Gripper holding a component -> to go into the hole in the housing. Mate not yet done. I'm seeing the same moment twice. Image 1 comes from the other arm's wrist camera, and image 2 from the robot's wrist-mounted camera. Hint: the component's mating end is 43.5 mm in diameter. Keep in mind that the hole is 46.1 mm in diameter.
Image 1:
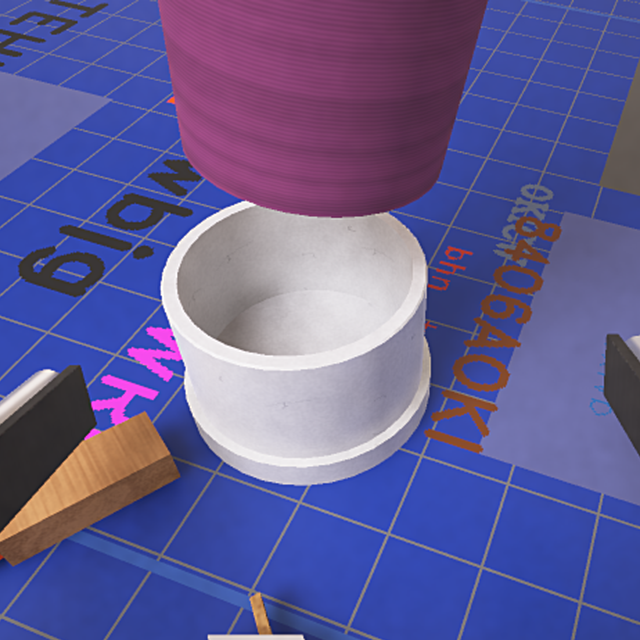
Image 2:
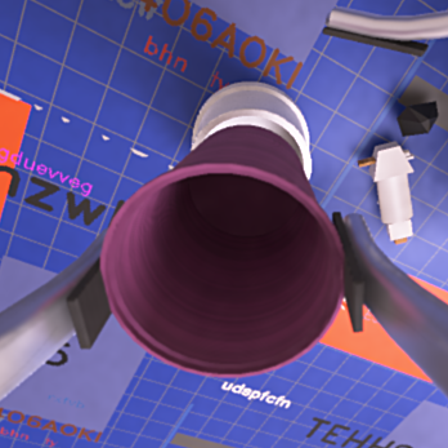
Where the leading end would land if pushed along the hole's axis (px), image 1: (327, 262)
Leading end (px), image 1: (316, 142)
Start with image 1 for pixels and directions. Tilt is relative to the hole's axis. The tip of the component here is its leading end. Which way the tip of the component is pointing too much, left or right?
It points too much to the left.
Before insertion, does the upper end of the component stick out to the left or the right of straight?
right
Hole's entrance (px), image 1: (297, 268)
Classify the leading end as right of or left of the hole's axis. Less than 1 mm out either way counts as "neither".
Right
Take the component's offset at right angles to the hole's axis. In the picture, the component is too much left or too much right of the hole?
Too much right
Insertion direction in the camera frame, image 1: [-0.05, 0.66, 0.75]
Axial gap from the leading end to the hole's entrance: 2.69 cm
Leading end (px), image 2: (246, 183)
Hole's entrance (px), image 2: (250, 168)
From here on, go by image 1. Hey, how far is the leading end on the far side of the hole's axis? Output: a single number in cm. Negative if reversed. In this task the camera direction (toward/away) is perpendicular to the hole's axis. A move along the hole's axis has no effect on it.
0.09
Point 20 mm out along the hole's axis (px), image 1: (285, 182)
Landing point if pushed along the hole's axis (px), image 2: (247, 155)
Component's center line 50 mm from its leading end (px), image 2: (233, 243)
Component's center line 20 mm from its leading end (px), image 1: (323, 20)
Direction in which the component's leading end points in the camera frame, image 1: [-0.18, 0.69, 0.70]
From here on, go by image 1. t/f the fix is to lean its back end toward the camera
true
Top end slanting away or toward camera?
away
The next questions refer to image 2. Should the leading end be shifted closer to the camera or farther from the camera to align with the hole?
Farther
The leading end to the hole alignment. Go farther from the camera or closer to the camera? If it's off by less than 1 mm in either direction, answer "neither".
Farther
